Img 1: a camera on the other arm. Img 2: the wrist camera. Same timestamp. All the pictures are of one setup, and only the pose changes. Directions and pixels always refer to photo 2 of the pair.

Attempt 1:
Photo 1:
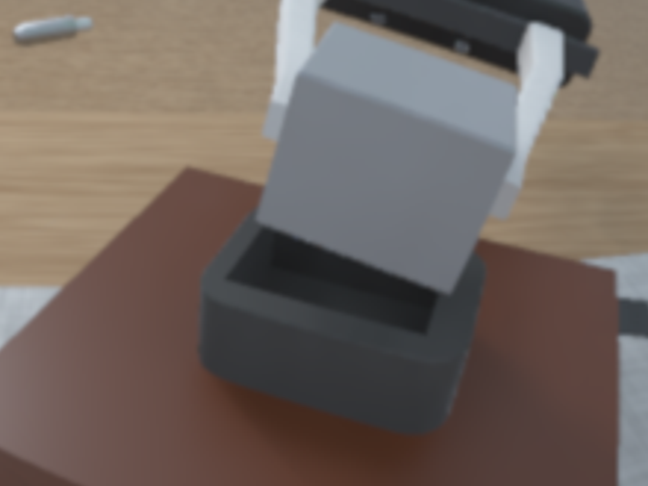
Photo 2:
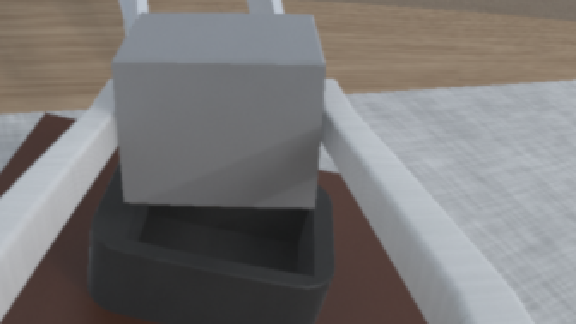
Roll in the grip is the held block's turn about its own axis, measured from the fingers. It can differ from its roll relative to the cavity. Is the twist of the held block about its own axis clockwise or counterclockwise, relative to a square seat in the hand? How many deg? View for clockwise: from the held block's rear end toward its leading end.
Clockwise, 2 degrees
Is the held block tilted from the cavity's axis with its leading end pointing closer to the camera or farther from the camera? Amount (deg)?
Closer, 1 degree
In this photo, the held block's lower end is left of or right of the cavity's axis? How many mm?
Left, 3.9 mm
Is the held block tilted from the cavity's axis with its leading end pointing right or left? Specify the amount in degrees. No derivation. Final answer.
Right, 10 degrees
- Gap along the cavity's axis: 15.1 mm

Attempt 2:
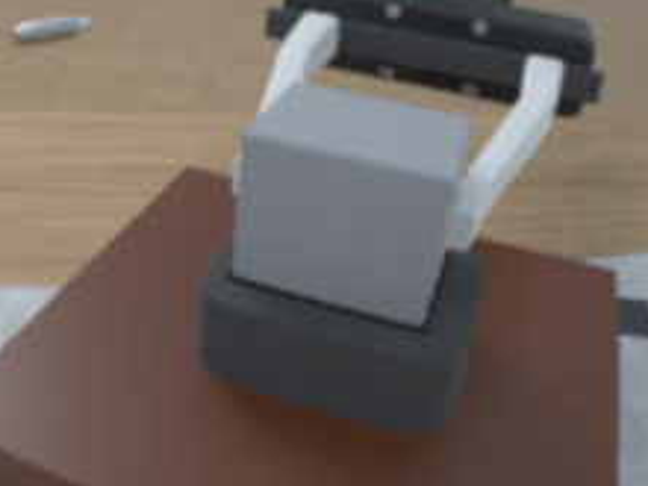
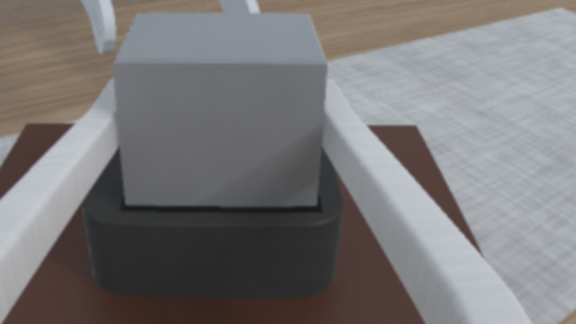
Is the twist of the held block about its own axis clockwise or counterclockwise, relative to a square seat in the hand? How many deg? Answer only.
0 degrees
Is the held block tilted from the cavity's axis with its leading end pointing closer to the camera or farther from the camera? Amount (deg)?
0 degrees
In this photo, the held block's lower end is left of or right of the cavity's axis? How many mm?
0.0 mm
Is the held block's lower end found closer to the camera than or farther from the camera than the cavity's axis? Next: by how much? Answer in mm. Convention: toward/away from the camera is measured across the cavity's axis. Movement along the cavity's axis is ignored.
0.0 mm
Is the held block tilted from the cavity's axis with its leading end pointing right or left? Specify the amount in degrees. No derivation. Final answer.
0 degrees
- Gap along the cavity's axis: 0.1 mm

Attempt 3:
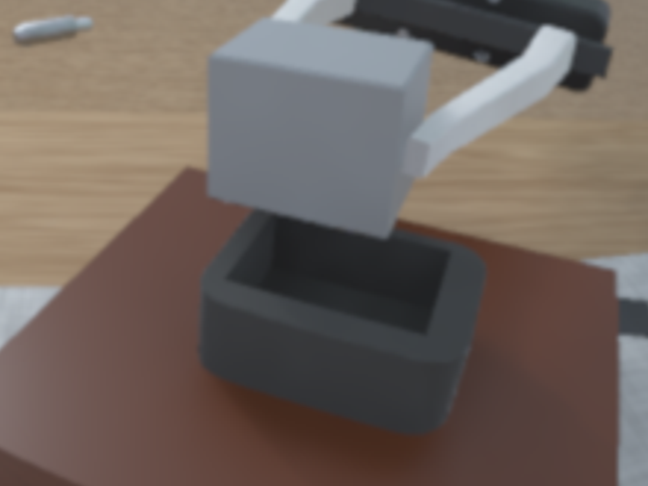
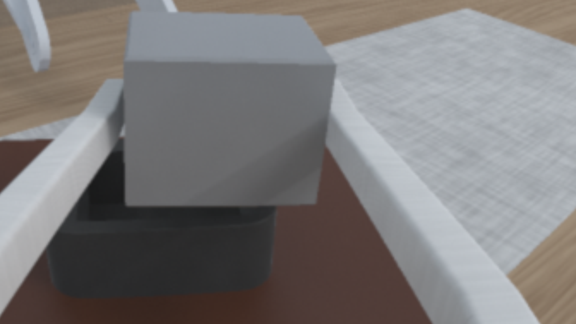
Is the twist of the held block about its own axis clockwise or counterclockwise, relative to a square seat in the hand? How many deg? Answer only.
Counterclockwise, 7 degrees
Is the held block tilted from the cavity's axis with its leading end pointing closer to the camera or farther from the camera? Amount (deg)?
0 degrees
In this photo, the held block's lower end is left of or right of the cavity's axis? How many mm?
Right, 15.0 mm
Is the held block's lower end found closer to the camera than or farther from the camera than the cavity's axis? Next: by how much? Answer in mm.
Closer, 13.8 mm
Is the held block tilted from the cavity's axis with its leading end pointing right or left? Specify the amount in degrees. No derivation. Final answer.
Left, 2 degrees
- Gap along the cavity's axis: 12.0 mm

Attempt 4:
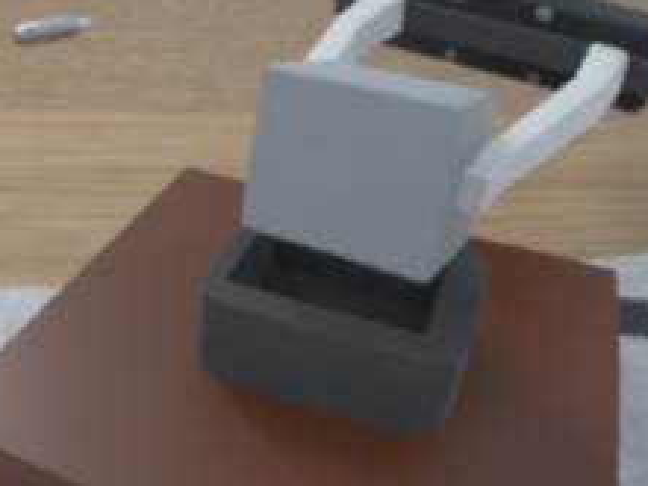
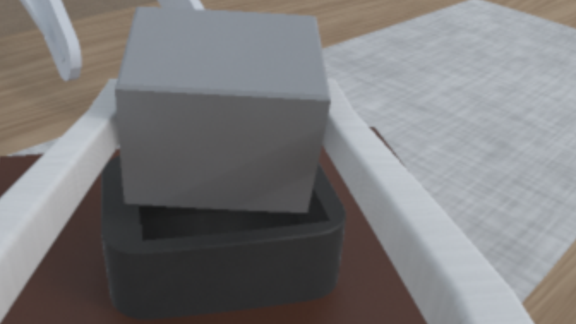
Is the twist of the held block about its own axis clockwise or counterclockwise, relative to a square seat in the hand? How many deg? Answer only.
0 degrees
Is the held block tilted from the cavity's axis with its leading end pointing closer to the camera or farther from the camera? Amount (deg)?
Farther, 14 degrees
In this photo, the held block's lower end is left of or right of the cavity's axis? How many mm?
Left, 2.4 mm
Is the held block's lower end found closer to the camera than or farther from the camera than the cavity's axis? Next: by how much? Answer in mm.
Closer, 0.1 mm
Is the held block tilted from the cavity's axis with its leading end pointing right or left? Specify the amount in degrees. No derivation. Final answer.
Left, 3 degrees
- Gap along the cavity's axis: 10.0 mm
